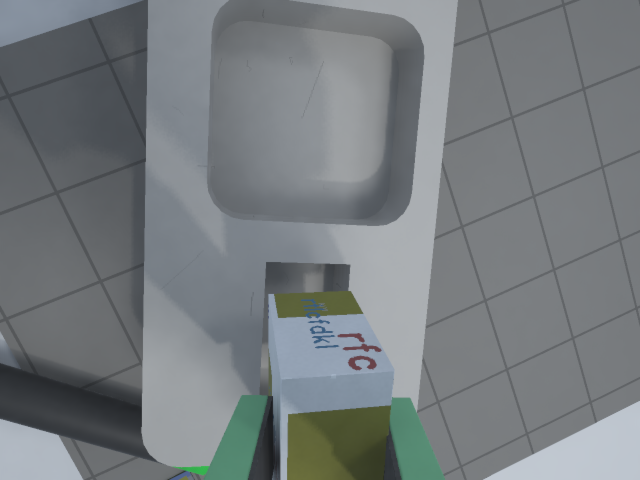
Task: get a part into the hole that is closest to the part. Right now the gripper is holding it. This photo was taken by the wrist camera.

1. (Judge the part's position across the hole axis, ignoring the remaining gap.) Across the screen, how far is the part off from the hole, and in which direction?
1 mm to the left

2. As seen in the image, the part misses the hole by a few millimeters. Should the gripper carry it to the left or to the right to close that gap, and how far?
To the right, 1 mm

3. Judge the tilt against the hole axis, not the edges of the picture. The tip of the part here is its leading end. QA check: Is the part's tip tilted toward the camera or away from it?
The tip is tilted 9° toward the camera.

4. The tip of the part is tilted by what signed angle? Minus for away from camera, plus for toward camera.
+9°

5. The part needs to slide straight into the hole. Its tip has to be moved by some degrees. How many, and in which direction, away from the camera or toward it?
9 degrees, away from the camera.

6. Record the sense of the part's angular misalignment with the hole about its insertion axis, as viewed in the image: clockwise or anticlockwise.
anticlockwise

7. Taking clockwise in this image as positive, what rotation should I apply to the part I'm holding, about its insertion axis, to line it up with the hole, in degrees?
+4°

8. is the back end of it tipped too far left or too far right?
left
